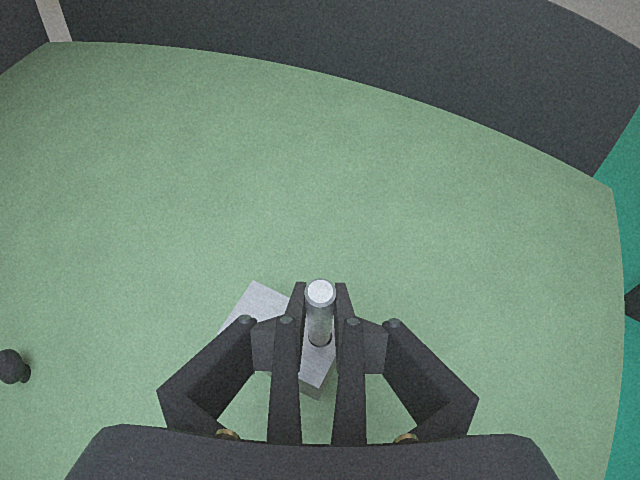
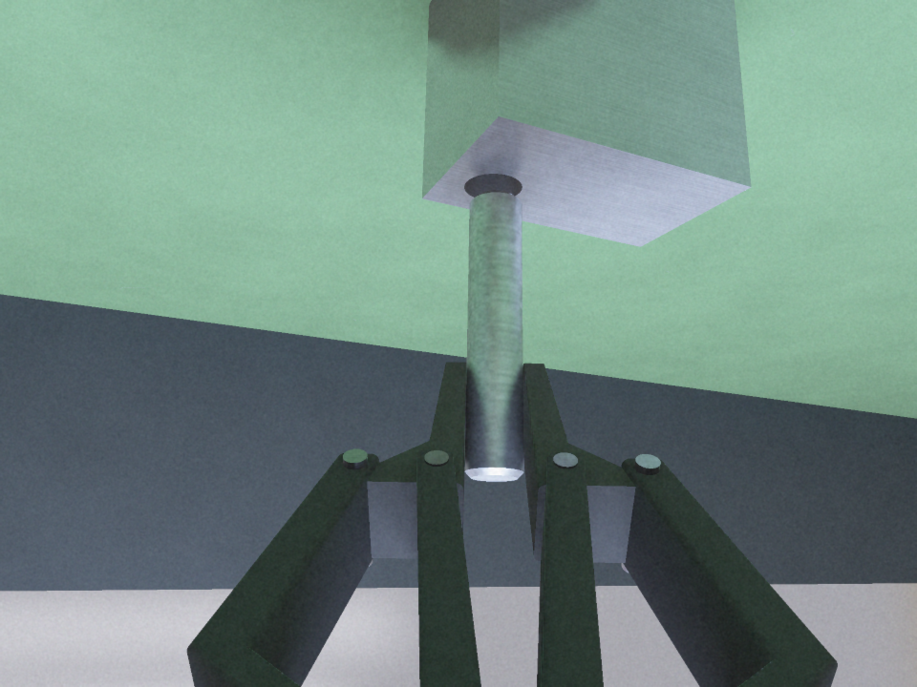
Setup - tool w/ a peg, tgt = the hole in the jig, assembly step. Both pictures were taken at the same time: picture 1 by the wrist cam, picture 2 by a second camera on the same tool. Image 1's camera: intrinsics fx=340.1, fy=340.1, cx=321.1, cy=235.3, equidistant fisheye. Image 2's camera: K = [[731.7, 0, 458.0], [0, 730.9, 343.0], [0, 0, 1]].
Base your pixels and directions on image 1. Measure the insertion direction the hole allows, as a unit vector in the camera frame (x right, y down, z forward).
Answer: [-0.02, 0.57, 0.82]

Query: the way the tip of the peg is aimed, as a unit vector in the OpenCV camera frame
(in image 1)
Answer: [-0.01, 0.53, 0.85]

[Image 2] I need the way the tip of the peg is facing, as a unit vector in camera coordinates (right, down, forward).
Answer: [0.02, -0.95, 0.31]

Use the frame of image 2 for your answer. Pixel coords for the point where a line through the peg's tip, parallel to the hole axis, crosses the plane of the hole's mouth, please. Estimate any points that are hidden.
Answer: (495, 186)

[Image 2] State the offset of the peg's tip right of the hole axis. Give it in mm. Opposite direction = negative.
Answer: +0.7

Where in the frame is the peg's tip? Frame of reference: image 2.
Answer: (495, 200)

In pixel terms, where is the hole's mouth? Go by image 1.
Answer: (320, 336)

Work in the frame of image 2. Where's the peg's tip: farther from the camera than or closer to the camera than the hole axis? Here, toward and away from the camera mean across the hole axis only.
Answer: Closer

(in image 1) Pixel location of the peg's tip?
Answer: (319, 335)

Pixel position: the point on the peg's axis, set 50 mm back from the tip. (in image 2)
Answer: (494, 385)

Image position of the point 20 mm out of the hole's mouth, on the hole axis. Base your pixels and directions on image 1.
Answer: (320, 325)

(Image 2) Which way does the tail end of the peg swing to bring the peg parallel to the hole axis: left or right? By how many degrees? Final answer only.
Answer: 0 deg

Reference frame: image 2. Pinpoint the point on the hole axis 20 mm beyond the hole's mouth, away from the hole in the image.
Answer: (492, 258)

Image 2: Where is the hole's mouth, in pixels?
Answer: (493, 187)

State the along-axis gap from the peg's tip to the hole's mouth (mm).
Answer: 4.2 mm

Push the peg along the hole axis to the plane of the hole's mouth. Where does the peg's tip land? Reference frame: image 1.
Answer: (319, 337)

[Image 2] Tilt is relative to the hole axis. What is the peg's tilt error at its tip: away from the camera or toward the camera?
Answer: The tip is off by 3° away from the camera.

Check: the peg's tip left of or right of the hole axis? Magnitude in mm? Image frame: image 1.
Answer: Left, 0.6 mm

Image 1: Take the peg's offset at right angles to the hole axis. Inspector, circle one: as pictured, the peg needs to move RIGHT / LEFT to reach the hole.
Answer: Right
